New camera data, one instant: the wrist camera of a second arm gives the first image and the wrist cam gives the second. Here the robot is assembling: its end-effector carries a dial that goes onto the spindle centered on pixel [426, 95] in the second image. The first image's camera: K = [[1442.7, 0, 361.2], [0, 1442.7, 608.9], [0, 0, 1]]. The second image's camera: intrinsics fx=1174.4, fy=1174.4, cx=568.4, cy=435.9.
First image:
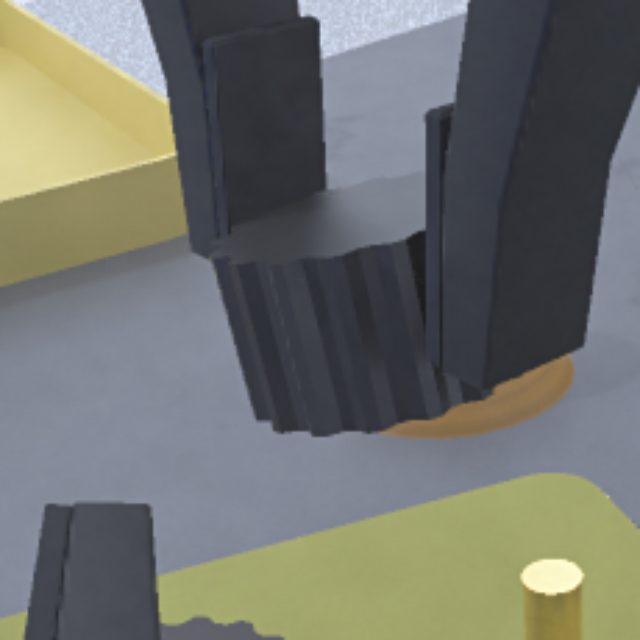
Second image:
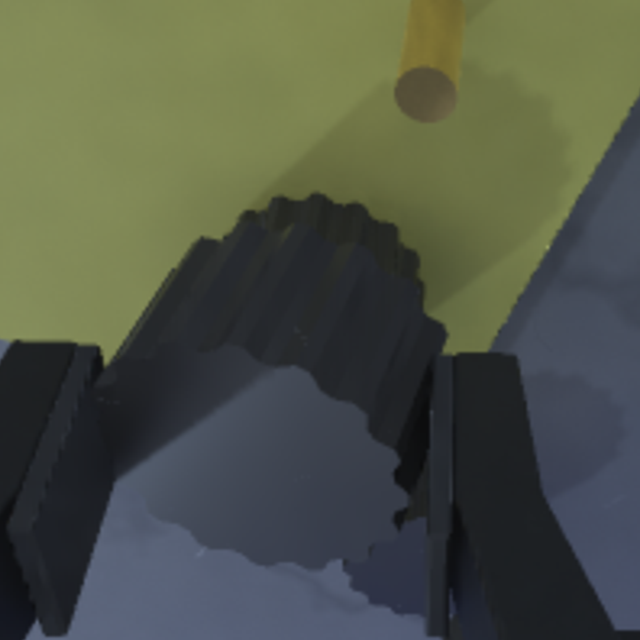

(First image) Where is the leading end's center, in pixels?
(392, 377)
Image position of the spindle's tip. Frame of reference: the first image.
(552, 576)
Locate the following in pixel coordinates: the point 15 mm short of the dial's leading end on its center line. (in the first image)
(366, 258)
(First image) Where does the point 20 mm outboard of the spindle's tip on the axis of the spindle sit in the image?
(548, 448)
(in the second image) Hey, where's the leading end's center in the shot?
(310, 344)
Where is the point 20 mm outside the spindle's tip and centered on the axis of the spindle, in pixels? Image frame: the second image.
(414, 183)
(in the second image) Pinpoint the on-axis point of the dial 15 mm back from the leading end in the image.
(266, 432)
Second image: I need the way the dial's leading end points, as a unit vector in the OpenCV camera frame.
[0.17, -0.70, 0.69]
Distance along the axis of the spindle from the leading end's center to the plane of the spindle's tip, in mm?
32.6 mm
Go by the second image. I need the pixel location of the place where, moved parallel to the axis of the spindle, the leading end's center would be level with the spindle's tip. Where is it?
(343, 187)
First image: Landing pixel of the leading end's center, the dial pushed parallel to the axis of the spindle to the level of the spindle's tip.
(413, 591)
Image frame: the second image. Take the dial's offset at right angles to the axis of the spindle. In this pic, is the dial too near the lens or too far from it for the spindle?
Too far
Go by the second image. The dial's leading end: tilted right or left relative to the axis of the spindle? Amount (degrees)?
Right, 11°
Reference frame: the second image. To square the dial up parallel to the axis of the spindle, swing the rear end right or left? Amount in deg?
Right, 11°
